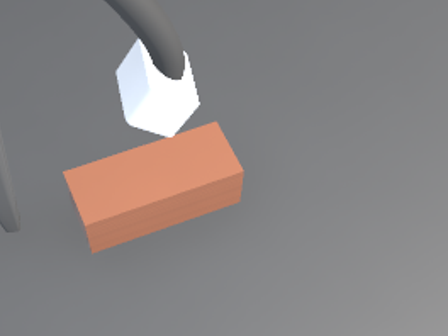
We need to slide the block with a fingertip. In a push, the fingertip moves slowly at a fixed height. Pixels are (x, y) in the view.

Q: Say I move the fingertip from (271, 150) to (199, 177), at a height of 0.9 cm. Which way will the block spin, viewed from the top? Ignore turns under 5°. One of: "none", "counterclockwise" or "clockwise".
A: none
